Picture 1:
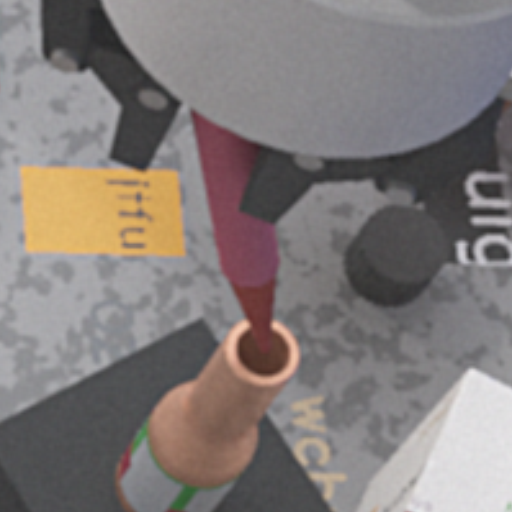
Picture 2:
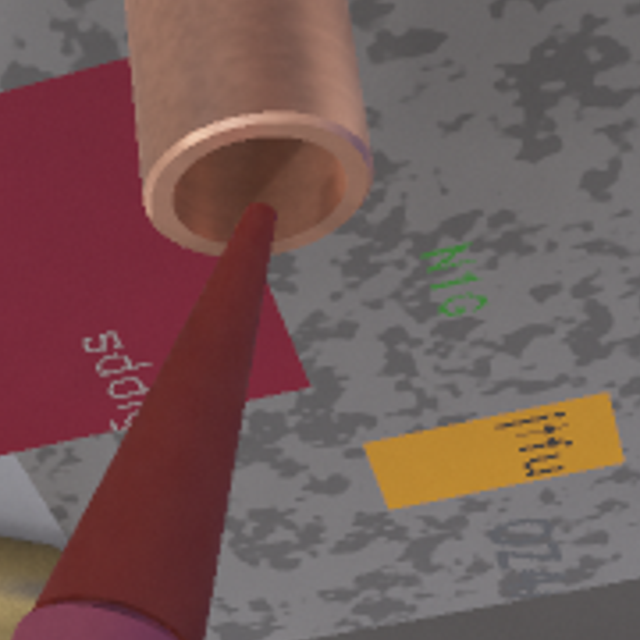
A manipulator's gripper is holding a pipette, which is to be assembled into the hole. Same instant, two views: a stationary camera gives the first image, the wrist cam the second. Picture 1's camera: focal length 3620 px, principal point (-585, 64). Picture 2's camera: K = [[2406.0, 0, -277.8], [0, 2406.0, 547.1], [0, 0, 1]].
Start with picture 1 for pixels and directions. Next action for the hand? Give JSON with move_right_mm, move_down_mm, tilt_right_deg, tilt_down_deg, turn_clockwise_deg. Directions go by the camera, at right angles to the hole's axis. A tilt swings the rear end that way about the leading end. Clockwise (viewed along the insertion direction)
{"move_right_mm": 0.0, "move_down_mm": -0.1, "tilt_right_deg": 19, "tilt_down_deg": 8, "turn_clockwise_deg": 0}

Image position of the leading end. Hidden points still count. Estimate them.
(265, 348)

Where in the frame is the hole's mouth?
(263, 351)

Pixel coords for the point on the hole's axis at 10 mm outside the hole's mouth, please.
(277, 331)

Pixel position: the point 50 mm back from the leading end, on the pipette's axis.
(240, 210)

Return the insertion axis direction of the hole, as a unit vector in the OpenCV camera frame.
[-0.05, 0.43, 0.90]

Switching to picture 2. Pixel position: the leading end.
(261, 213)

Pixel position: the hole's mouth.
(258, 192)

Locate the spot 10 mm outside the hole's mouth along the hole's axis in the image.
(276, 328)

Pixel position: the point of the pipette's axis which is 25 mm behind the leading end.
(145, 551)

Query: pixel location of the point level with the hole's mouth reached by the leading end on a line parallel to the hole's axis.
(258, 193)

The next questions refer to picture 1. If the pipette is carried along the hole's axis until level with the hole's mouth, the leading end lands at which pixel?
(263, 351)
